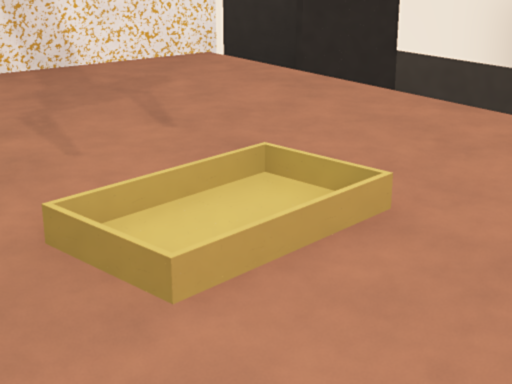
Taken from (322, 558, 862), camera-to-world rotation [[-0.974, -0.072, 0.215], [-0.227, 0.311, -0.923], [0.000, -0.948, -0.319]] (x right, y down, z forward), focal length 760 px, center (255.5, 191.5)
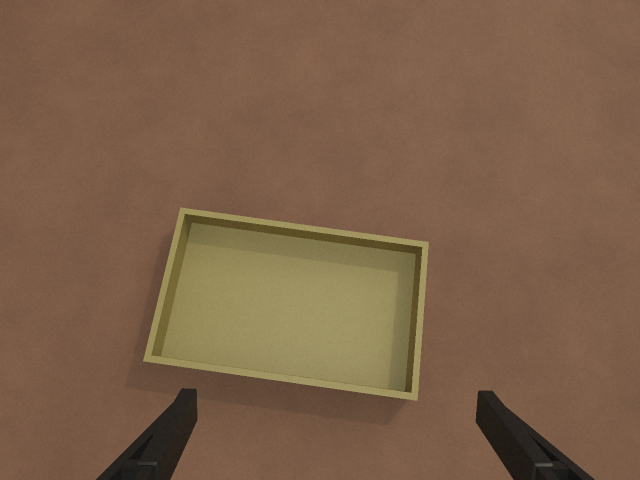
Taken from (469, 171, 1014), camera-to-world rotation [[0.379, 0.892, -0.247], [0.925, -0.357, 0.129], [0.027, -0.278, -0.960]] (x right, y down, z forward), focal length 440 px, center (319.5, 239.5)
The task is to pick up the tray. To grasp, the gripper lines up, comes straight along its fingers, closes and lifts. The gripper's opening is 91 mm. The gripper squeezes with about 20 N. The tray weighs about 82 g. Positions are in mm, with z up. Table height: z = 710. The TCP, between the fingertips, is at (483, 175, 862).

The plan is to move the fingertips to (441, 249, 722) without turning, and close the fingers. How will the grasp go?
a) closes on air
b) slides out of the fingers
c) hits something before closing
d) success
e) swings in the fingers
d
